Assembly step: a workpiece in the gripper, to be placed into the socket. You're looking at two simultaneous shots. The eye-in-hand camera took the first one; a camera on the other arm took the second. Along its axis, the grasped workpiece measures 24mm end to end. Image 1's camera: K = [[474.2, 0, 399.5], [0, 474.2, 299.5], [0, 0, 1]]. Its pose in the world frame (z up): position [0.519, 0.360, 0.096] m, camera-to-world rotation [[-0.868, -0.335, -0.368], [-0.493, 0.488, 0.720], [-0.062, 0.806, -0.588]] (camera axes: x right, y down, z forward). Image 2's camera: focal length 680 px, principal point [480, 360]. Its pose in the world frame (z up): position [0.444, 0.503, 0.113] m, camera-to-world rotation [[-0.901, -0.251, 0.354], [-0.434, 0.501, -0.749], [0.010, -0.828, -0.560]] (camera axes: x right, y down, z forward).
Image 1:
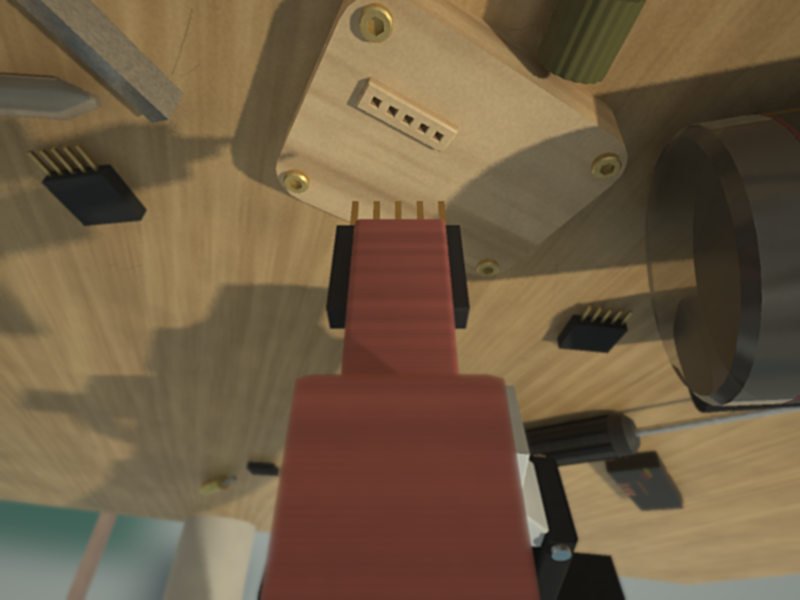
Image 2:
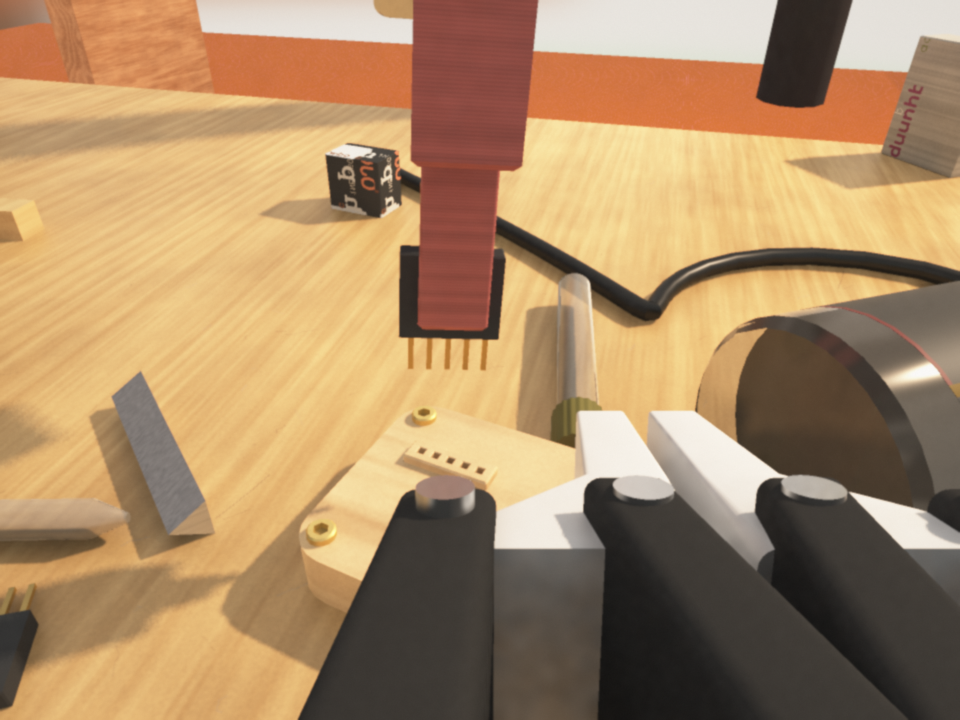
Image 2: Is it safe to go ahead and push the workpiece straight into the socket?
Not yet. Tilt the workpiece's back end 3° left and 4° toward the camera, pivoting on its tip. Roll it 30° clockwise, as seen from its back end. Then guide it straight in.
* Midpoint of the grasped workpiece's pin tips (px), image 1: [398, 203]
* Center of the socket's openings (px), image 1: [407, 120]
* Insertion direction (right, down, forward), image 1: [0.06, -0.81, 0.59]
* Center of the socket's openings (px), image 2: [449, 460]
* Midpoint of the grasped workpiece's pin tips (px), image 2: [446, 368]
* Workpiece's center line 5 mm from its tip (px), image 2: [448, 345]
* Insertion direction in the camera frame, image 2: [-0.01, 0.83, 0.56]
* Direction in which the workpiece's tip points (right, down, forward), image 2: [-0.07, 0.86, 0.50]
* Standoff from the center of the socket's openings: 23.7 mm
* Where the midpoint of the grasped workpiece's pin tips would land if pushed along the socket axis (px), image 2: [448, 459]
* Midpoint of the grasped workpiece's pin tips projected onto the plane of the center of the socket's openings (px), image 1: [406, 119]

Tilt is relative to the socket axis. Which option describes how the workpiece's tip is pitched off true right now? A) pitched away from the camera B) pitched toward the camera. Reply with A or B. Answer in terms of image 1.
A

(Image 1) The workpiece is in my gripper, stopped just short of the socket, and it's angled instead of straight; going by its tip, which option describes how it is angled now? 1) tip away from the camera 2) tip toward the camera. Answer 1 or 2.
1
